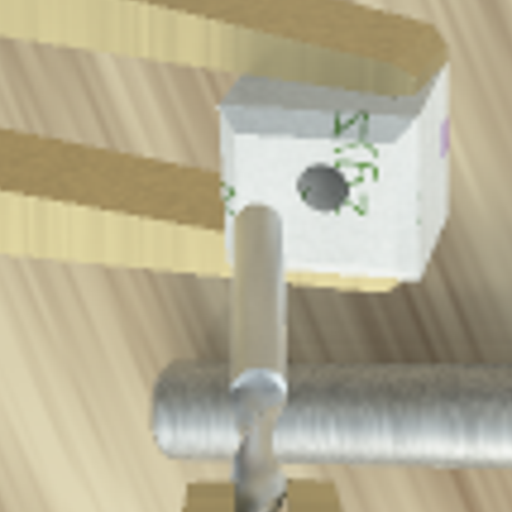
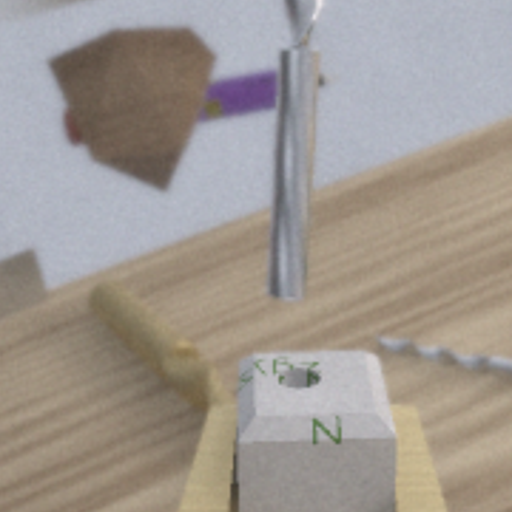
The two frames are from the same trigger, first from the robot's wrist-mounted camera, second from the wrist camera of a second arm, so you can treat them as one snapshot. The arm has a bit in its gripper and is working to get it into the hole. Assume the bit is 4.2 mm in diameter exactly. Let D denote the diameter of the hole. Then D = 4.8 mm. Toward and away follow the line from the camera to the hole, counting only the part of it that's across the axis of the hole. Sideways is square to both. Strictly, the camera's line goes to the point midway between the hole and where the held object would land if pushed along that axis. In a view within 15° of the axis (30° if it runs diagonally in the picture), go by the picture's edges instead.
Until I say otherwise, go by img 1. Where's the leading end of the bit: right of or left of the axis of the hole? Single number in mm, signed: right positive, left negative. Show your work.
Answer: Leading end at (257, 222), hole at (322, 188)
Gap along the axis ≈ 10.8 mm
Pushed straight in, it lands at (288, 172)
Its miss has a component of 37.6 px left
Scale that way ≈ 11.11 px/mm
Offset = 37.6 / 11.11 = 3.4 mm
So: -3.4

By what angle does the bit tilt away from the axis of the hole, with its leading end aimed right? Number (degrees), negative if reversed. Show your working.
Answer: Leading end at (257, 222)
30 mm back along its center line: (260, 428)
If it were straight, that would be at (149, 397)
The difference has a component of 110.8 px right
At about 13.9 px/mm, that's 110.8 / 13.9 = 8.0 mm
Its tail end leans asin(8.0 / 30) = 15° that way, so its leading end points left
So: -15
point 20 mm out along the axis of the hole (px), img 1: (266, 287)
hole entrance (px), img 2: (299, 378)
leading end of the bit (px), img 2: (286, 298)
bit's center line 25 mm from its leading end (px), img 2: (299, 55)
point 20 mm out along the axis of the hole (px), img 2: (296, 204)
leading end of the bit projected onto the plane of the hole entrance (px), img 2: (287, 392)
